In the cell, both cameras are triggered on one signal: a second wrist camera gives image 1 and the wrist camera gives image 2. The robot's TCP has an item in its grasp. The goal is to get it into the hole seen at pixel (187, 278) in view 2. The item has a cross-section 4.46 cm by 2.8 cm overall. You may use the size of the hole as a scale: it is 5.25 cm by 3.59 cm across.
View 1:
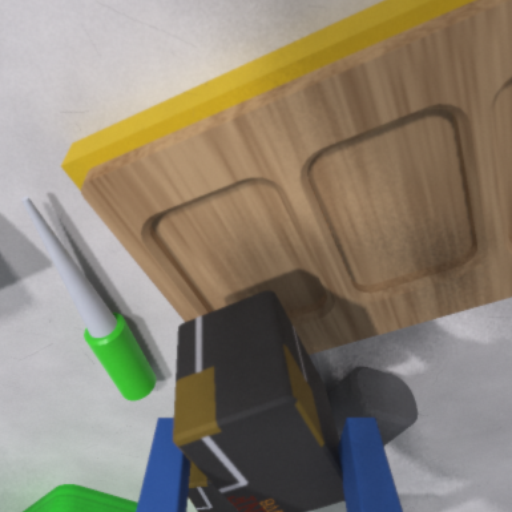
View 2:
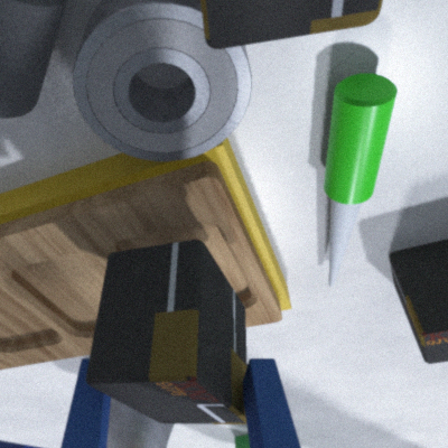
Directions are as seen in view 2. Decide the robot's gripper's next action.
Swing the item's back end 3.6° right and 6.2° closer to the camera, pivoting on its leading end. Move the item 20 mm farther from the camera. Then push it straight in.

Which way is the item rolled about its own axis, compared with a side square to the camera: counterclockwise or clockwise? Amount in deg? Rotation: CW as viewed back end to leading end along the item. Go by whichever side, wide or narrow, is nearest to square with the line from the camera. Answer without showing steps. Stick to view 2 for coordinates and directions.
Counterclockwise, 23.1°

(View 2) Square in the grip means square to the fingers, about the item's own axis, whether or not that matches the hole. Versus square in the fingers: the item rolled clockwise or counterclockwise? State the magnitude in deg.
Counterclockwise, 23.7°
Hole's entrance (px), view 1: (244, 272)
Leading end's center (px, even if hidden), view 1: (256, 357)
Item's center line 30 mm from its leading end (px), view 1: (268, 452)
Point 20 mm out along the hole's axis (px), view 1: (246, 327)
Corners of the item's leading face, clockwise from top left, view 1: (179, 324), (270, 289), (322, 385), (244, 413)
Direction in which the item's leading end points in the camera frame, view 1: [-0.09, -0.57, 0.82]
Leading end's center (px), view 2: (182, 282)
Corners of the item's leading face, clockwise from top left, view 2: (109, 252), (199, 238), (243, 307), (169, 314)
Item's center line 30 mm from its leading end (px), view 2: (175, 386)
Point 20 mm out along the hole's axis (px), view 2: (188, 329)
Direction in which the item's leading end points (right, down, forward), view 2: [0.09, -0.81, 0.59]
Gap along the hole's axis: 15 mm
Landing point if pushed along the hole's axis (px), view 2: (182, 244)
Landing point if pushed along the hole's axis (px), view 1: (254, 318)

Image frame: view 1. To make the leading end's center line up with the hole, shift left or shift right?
Left

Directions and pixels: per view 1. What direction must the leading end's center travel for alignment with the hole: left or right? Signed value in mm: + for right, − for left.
-2
